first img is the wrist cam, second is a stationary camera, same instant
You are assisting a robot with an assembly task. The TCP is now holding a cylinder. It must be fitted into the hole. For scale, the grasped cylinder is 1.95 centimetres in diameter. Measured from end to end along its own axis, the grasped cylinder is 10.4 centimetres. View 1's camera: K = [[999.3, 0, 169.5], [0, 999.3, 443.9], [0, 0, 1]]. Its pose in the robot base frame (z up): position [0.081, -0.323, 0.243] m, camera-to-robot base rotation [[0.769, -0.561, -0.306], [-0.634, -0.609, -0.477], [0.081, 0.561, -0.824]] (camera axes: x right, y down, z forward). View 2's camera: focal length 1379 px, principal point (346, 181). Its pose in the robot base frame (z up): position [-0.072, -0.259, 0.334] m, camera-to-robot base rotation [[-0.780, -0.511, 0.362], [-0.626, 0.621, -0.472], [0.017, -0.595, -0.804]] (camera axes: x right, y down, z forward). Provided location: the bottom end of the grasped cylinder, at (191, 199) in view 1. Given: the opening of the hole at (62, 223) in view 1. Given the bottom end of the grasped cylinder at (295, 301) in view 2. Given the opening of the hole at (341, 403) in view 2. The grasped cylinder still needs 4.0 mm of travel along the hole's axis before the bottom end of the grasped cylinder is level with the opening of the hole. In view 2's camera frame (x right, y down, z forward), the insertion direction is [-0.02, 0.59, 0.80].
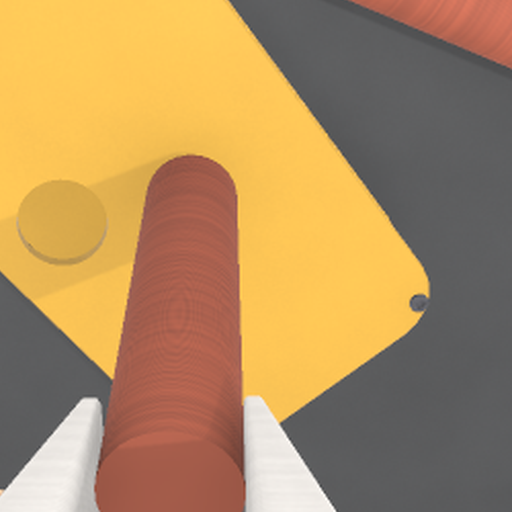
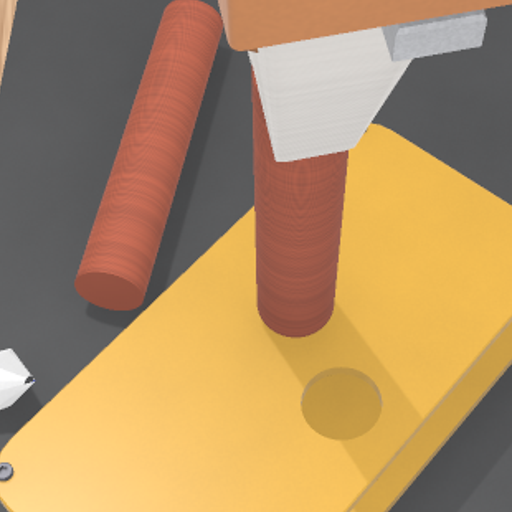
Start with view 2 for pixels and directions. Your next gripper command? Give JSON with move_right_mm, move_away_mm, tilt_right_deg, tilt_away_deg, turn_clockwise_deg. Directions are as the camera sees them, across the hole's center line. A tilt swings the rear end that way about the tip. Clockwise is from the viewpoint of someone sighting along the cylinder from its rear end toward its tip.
{"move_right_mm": 11.3, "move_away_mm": -26.2, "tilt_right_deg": -2, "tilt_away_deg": 7, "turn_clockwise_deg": 0}
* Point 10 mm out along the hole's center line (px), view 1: (61, 241)
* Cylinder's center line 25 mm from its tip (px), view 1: (188, 247)
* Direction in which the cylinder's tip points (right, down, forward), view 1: [0.04, -0.57, 0.82]
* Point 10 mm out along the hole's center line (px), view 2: (342, 383)
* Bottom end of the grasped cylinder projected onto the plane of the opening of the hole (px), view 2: (295, 310)
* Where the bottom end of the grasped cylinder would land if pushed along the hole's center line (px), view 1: (189, 193)
